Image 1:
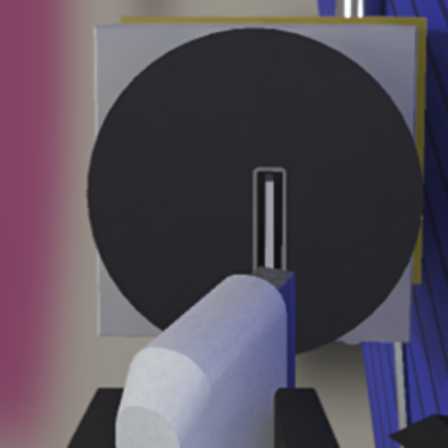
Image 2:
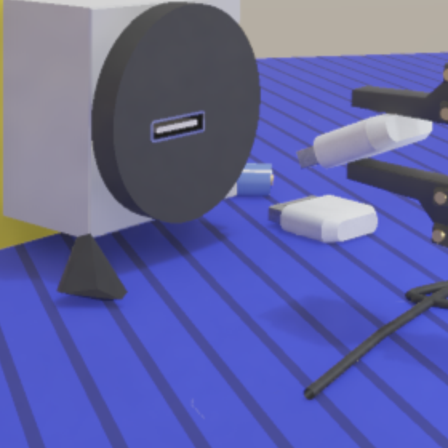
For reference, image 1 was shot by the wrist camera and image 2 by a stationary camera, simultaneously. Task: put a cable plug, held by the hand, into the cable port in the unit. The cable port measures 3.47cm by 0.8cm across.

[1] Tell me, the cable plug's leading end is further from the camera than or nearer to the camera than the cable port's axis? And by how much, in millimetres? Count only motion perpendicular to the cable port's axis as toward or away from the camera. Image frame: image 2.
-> 0.0 mm

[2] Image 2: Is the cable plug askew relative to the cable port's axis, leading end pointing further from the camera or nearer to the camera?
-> Further

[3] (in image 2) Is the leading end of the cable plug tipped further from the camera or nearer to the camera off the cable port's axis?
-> Further

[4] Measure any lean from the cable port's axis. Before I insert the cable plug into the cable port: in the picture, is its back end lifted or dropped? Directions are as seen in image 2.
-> Lifted

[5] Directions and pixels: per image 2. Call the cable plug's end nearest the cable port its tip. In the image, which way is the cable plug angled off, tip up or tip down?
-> Tip down
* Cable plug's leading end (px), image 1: (277, 353)
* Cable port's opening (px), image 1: (269, 226)
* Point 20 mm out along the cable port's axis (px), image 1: (270, 247)
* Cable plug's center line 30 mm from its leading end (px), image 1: (205, 443)
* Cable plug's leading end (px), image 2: (324, 153)
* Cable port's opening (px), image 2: (178, 126)
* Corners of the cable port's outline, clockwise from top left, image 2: (153, 123), (203, 112), (203, 129), (152, 140)
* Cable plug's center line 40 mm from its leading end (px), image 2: (397, 128)
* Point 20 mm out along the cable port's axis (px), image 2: (211, 132)
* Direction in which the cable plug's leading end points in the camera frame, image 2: [-0.68, 0.34, 0.64]
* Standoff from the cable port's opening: 82.6 mm
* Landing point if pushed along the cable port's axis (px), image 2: (178, 126)
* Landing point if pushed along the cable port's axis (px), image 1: (269, 226)
